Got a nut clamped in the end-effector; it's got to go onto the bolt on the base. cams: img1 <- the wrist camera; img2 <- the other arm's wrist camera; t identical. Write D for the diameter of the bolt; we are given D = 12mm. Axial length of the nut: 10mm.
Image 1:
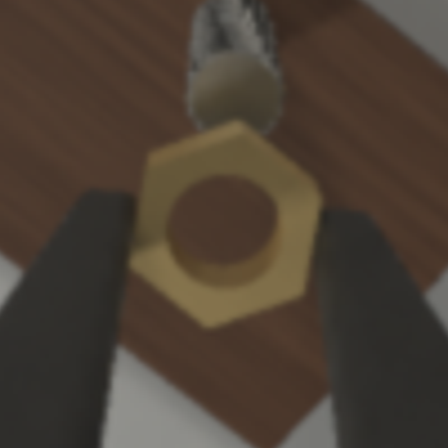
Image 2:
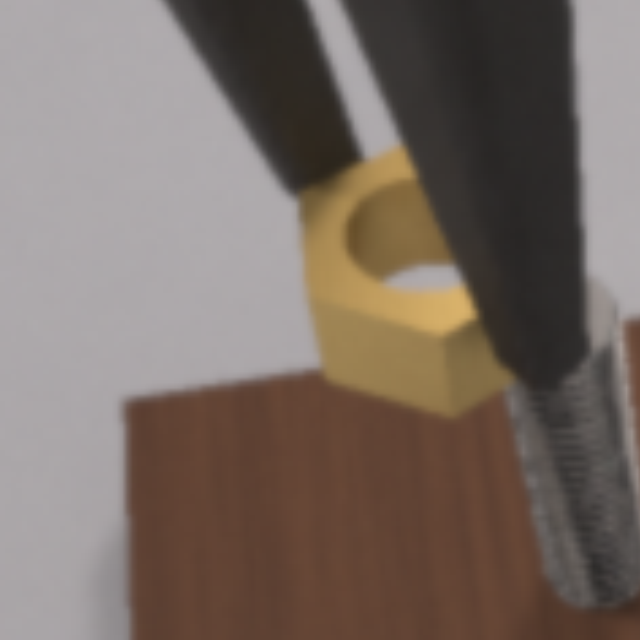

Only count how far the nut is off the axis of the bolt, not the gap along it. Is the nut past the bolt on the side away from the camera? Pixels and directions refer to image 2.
No
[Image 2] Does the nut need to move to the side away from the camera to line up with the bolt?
Yes
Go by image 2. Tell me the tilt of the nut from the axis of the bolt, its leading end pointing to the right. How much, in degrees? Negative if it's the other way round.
-4.8
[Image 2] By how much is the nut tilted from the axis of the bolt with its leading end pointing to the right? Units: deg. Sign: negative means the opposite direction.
-4.8
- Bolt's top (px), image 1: (235, 98)
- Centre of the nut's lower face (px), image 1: (223, 212)
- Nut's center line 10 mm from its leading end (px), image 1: (224, 231)
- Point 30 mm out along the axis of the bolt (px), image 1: (239, 167)
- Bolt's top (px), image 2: (554, 314)
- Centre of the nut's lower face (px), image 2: (438, 319)
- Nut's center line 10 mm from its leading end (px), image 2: (426, 234)
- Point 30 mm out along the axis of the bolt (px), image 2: (511, 69)
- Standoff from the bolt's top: 9.3 mm
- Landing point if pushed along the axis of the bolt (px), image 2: (455, 384)
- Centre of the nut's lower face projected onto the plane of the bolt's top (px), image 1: (222, 188)
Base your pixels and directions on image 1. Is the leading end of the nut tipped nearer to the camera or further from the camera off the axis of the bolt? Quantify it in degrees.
5.6° further
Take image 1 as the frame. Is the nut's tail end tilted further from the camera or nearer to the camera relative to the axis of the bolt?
Nearer
